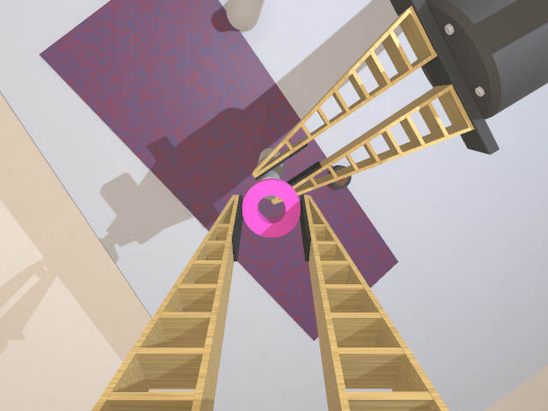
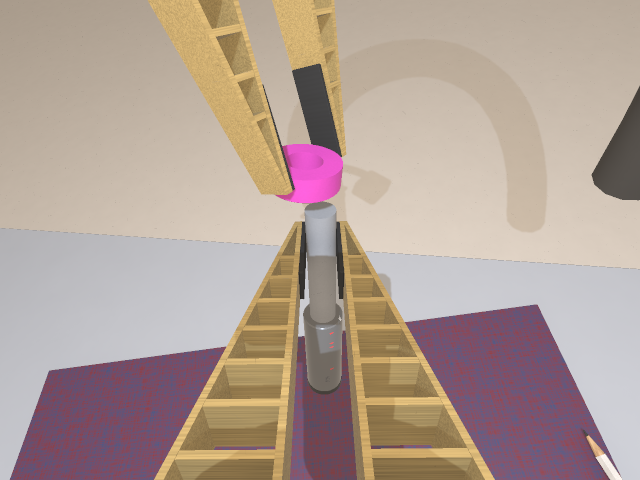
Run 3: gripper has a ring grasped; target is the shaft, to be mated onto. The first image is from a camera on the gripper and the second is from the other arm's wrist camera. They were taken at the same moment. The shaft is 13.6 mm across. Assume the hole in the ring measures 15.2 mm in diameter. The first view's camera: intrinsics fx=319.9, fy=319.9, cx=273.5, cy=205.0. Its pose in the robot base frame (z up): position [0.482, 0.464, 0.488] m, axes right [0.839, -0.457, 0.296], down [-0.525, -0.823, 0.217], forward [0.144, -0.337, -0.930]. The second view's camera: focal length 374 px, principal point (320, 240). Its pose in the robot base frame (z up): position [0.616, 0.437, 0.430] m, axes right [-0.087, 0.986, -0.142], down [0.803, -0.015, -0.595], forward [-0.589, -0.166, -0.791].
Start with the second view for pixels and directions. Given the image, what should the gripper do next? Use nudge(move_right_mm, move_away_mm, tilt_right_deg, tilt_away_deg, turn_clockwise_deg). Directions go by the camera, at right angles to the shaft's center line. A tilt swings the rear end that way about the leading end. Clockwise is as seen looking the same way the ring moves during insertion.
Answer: nudge(6.6, -3.3, -5, 2, 0)
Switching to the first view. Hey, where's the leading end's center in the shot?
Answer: (271, 205)
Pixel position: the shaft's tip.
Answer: (269, 188)
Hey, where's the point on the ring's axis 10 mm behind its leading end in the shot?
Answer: (271, 209)
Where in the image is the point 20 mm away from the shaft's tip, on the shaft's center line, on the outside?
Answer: (269, 197)
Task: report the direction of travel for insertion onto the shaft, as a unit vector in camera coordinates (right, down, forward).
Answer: [-0.01, -0.28, 0.96]
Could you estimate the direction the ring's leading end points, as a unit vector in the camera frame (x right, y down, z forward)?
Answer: [0.02, -0.20, 0.98]
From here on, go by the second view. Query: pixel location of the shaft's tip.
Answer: (320, 209)
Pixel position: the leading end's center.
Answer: (303, 183)
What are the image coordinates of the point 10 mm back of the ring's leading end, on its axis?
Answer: (304, 161)
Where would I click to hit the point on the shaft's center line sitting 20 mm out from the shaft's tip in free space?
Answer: (319, 167)
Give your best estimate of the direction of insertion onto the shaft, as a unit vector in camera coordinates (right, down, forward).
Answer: [0.02, 0.80, 0.61]
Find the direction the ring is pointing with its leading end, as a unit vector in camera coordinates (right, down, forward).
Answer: [-0.06, 0.77, 0.63]
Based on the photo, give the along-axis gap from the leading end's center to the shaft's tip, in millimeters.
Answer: 11 mm
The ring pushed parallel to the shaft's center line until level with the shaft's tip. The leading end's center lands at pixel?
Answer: (304, 206)
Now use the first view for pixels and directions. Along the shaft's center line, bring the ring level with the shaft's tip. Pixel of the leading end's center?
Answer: (271, 200)
